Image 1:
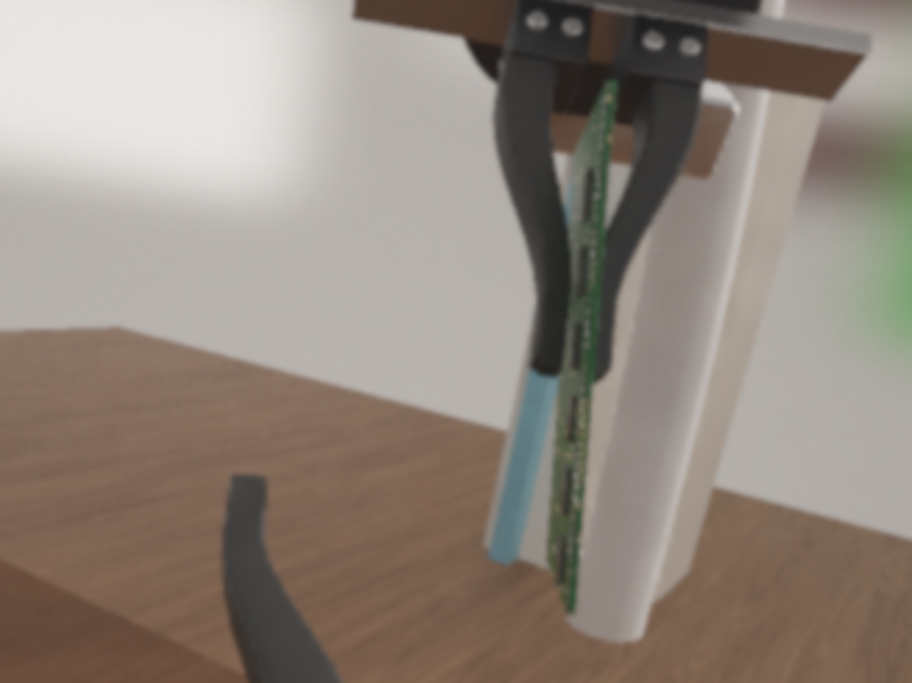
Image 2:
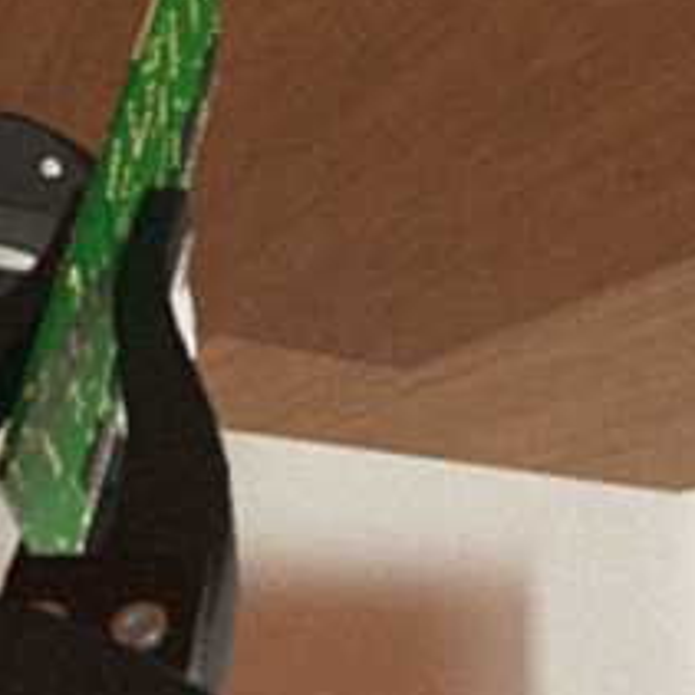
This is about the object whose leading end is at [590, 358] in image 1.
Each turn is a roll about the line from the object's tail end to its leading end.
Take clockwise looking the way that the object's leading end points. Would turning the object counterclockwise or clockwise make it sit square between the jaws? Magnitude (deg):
Counterclockwise, 8°
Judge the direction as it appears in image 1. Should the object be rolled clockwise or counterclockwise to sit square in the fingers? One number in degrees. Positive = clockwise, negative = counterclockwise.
8
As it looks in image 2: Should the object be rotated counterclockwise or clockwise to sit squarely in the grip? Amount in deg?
Counterclockwise, 8°
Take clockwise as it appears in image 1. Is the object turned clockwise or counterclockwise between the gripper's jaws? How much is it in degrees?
Counterclockwise, 8°
